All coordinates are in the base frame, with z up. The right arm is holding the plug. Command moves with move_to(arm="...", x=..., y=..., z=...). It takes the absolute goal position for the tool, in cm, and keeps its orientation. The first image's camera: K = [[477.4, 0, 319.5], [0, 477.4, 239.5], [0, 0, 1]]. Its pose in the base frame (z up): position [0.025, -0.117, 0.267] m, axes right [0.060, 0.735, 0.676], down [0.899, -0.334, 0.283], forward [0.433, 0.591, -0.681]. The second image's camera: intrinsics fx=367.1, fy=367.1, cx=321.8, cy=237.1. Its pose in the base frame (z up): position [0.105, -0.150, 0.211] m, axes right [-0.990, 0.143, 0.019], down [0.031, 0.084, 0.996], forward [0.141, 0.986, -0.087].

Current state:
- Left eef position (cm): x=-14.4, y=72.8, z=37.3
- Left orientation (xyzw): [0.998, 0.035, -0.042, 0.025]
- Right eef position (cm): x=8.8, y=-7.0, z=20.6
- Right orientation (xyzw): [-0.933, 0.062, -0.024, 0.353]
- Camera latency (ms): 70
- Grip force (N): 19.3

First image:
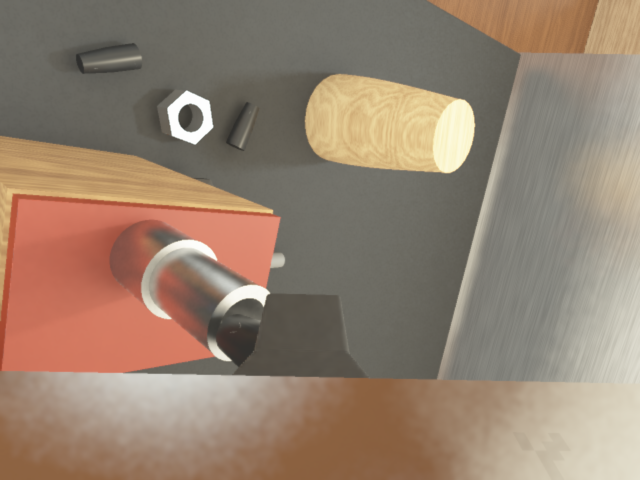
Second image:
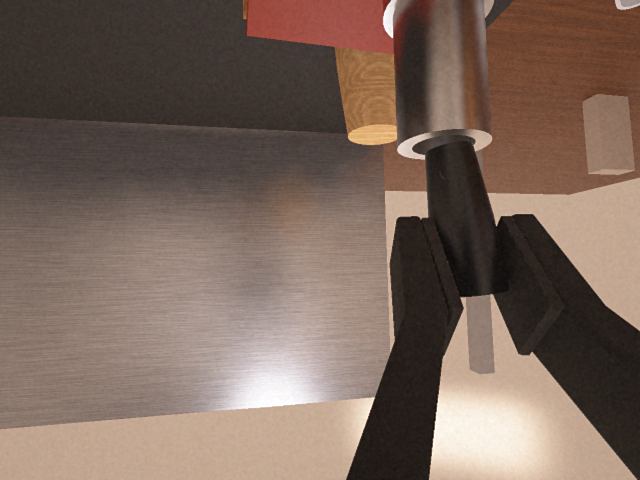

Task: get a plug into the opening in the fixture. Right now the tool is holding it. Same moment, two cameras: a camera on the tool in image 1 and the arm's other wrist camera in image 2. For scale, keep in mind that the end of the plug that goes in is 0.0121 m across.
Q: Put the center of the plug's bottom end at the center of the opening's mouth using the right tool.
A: move_to(arm="right", x=8.8, y=-6.6, z=20.4)
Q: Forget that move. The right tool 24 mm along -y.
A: move_to(arm="right", x=8.8, y=-9.4, z=20.6)
